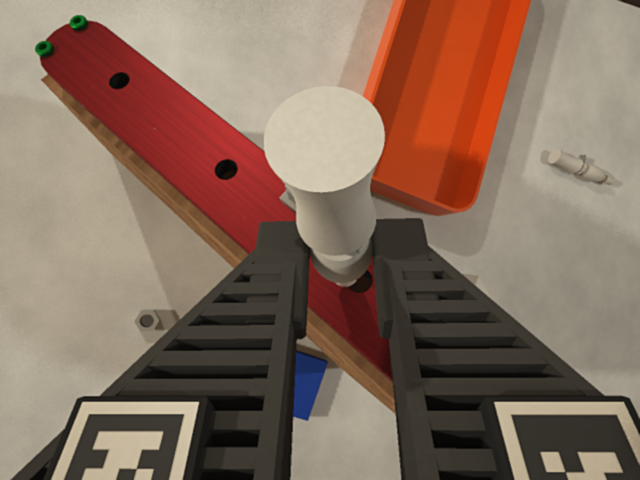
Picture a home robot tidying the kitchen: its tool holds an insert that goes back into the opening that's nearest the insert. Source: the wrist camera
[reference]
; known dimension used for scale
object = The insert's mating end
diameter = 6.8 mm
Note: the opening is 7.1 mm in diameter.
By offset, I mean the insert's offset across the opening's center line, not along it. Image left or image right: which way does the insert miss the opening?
Image left
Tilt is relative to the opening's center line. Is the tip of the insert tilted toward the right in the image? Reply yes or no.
yes
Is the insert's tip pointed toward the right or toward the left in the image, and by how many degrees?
Toward the right, 2°
